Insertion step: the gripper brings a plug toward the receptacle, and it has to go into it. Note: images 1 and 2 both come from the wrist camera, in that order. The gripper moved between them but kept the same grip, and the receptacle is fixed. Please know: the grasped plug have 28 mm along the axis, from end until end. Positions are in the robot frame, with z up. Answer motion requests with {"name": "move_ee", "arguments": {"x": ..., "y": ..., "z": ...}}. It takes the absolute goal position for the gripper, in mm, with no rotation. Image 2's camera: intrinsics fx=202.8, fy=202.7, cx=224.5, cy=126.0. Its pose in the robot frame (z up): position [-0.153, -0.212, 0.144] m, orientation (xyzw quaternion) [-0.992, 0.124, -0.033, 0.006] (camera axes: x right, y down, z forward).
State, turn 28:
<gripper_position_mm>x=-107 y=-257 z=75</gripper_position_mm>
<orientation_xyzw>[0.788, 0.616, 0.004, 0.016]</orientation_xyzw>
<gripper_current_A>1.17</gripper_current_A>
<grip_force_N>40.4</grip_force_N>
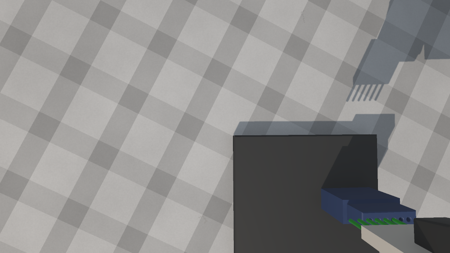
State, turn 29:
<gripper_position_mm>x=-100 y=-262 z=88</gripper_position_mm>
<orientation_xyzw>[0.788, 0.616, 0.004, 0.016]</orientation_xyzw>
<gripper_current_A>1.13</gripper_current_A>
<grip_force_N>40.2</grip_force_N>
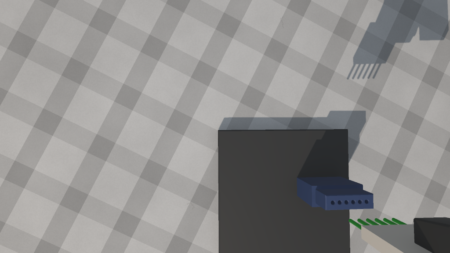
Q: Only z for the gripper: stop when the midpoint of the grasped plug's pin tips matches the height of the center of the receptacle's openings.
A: {"name": "move_ee", "arguments": {"x": -100, "y": -262, "z": 68}}
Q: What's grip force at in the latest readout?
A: 40.2 N
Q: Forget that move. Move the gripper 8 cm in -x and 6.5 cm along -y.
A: {"name": "move_ee", "arguments": {"x": -180, "y": -327, "z": 88}}
